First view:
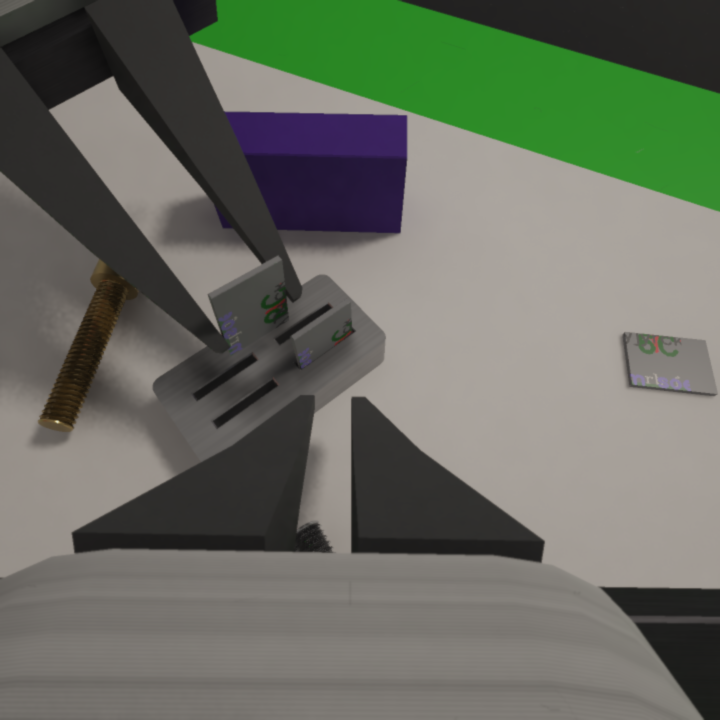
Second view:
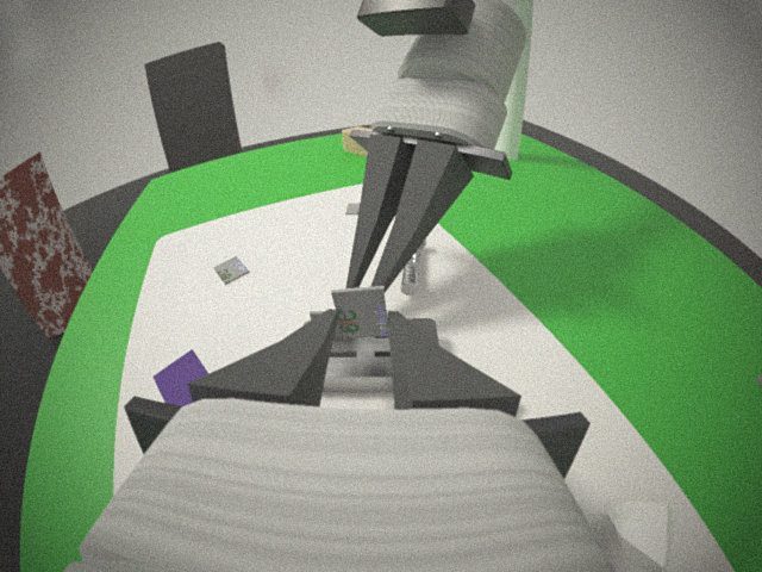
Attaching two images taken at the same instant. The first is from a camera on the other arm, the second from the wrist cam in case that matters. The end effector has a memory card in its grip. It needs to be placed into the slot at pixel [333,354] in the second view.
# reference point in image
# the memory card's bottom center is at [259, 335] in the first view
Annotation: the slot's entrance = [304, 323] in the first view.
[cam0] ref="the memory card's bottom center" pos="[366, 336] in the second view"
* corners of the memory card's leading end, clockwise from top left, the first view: [227, 352], [285, 316], [289, 320], [230, 356]
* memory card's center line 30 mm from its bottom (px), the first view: [246, 280]
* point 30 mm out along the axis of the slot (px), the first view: [293, 274]
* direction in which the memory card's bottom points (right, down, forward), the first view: [-0.06, 0.50, 0.87]
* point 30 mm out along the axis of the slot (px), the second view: [325, 316]
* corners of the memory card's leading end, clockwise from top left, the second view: [343, 336], [389, 333], [389, 336], [343, 339]
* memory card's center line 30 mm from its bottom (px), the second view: [357, 292]
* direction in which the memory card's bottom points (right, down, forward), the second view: [0.10, 0.77, 0.63]
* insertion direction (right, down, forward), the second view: [0.03, 0.76, 0.65]
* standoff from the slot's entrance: 13.0 mm
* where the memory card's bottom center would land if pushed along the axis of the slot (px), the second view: [367, 351]
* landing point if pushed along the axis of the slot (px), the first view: [265, 353]

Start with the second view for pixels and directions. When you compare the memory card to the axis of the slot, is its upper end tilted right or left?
left

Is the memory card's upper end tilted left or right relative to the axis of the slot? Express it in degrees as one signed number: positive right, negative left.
-4

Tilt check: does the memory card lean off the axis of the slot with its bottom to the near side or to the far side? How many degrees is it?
near side, 2°

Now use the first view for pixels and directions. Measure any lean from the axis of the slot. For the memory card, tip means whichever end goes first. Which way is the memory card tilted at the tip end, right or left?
Left

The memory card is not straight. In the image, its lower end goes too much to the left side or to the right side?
left

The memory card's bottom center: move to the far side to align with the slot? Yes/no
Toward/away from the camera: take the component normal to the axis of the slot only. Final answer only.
yes
